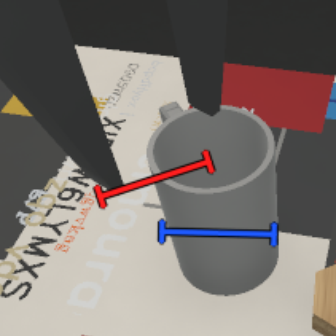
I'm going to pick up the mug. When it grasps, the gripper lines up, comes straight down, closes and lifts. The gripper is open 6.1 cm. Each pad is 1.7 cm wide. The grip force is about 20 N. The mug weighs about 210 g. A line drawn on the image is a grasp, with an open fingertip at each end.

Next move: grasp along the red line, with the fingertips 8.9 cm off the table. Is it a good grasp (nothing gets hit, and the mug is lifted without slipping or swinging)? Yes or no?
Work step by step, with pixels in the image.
Open fingertips: (100, 196) and (208, 161)
Way in: clear.
The fingers overlap it by 1.0 cm from their tips.
Width at the pads: 0.4 cm
Once gripped, the pads press on it head-on.
Weight: about 210 g
Center of mass: (217, 205), 3.2 cm horizontally from the middle of where it's gripped
The pads can hold that.
Answer: Yes
